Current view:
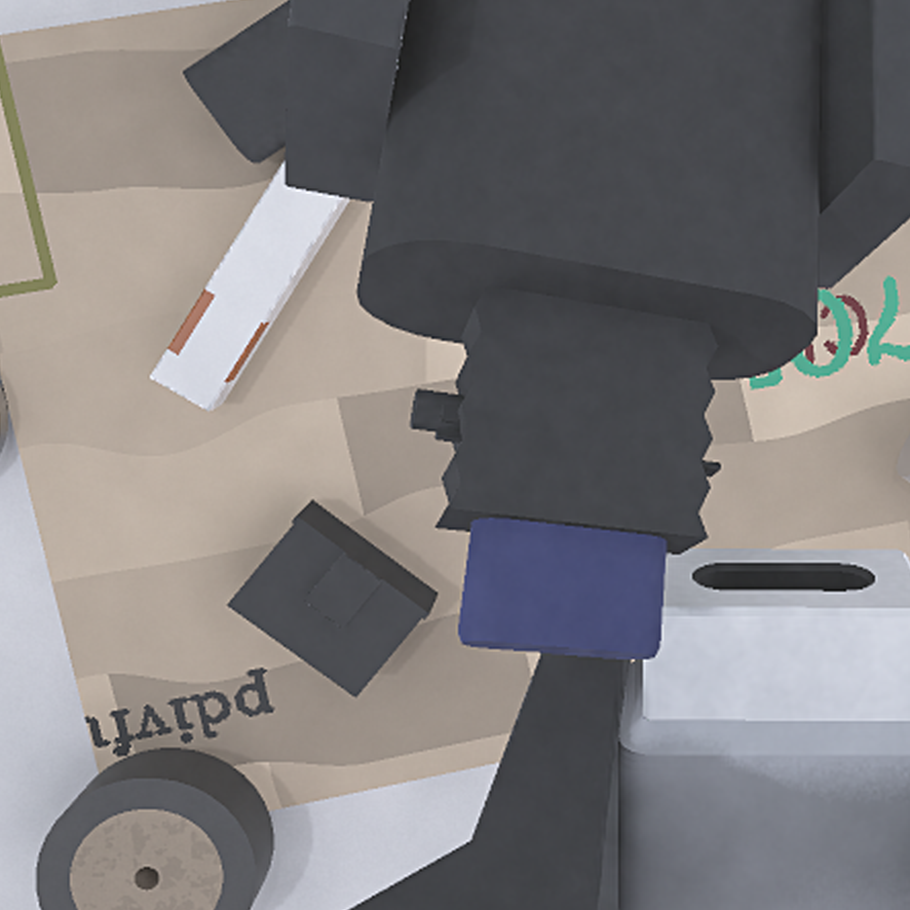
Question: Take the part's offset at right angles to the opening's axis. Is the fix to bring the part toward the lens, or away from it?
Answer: Away from the lens, 14.0 mm.
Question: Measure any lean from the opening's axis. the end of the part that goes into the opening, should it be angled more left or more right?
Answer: right
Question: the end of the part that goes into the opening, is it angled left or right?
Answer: left
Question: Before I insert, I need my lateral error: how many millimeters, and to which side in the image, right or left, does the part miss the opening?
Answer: 13.0 mm, left
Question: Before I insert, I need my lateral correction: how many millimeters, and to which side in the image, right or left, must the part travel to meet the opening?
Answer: 13.0 mm, right
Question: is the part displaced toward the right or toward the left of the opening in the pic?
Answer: toward the left
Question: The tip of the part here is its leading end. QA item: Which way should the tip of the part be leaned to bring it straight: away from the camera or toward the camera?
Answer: The tip should be leaned 33° away from the camera.
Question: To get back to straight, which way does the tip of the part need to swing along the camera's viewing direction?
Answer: Away from the camera
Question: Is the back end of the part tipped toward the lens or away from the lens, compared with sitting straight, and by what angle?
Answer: Away from the lens, 33°
